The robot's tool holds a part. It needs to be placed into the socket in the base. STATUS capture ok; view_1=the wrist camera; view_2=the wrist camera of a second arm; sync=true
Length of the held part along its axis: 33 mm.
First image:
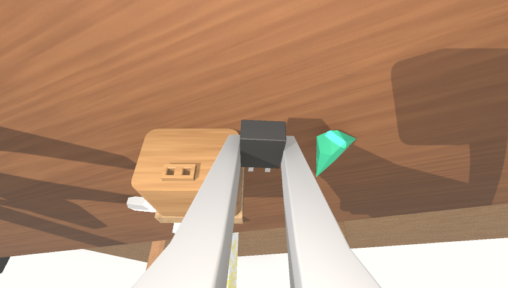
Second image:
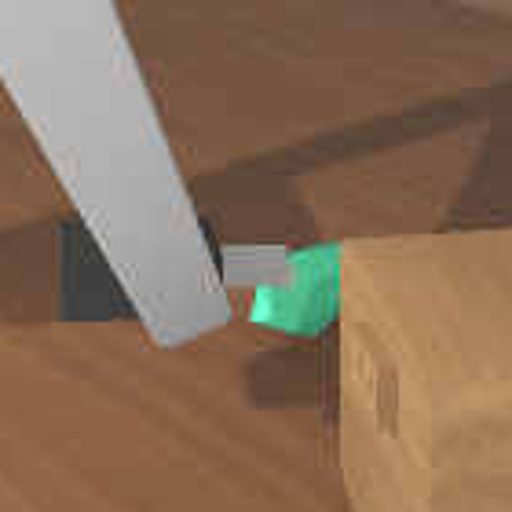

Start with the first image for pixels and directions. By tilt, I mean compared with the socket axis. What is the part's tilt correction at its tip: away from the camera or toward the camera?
The tip needs 3° toward the camera.

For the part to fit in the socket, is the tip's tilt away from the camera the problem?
Yes

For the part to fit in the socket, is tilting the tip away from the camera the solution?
No

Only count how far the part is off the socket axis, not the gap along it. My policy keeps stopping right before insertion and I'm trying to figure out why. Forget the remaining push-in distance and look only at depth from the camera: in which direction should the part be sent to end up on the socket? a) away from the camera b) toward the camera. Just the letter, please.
a

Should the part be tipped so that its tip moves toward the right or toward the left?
Its tip should move toward the right.

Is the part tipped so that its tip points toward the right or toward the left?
Its tip points toward the left.

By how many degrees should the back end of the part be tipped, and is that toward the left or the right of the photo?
2°, toward the left.

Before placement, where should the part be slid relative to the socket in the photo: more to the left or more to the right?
It should be slid more to the left.

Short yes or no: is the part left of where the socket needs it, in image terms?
No
